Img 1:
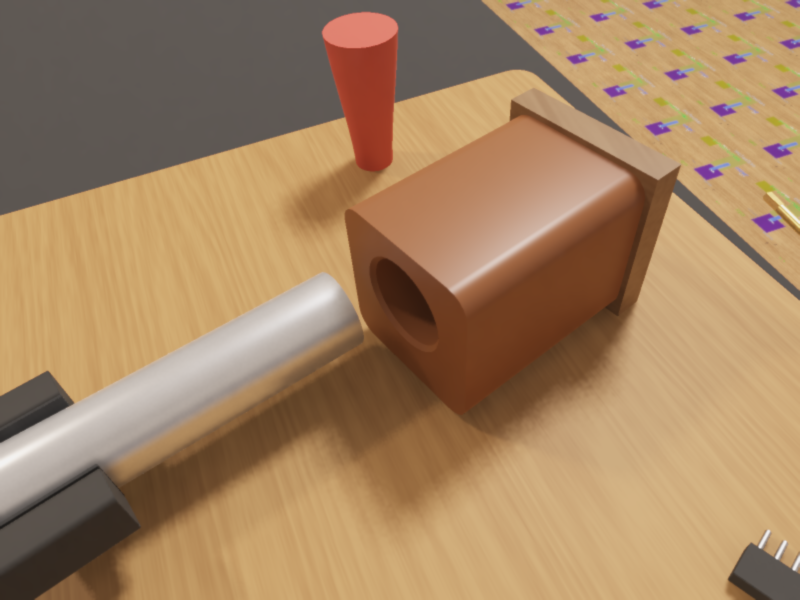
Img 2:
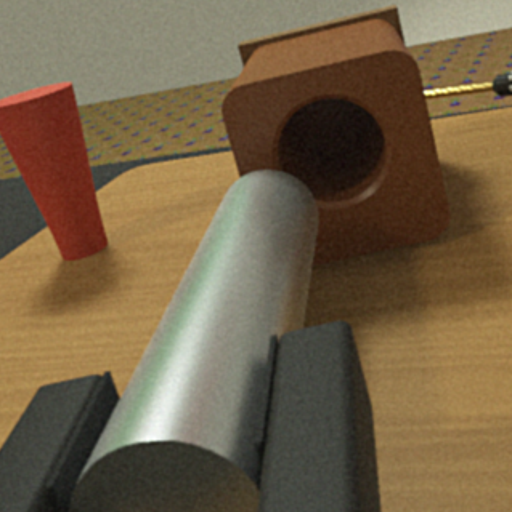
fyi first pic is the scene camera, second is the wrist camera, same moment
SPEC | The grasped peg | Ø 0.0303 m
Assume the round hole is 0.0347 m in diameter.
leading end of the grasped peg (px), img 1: (340, 308)
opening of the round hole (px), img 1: (402, 305)
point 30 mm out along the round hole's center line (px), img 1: (331, 350)
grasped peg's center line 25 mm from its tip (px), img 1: (281, 341)
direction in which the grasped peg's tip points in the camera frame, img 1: [0.80, -0.47, 0.37]
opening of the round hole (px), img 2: (331, 152)
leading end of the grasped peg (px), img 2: (269, 216)
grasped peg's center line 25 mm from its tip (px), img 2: (258, 250)
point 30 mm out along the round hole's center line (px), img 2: (332, 183)
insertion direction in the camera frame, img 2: [-0.01, -0.27, 0.96]
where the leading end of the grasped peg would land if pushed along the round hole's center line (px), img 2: (272, 202)
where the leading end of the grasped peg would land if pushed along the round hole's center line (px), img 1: (367, 292)
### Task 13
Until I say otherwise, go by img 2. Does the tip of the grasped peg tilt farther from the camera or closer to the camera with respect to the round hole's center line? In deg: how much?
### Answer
1° closer
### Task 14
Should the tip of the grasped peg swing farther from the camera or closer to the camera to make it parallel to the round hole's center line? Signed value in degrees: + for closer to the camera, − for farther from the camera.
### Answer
-1
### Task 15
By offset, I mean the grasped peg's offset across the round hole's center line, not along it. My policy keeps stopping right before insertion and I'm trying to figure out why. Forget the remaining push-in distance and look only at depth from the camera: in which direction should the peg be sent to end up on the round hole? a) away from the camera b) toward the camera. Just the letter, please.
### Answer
b
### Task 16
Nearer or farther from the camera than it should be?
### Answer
farther
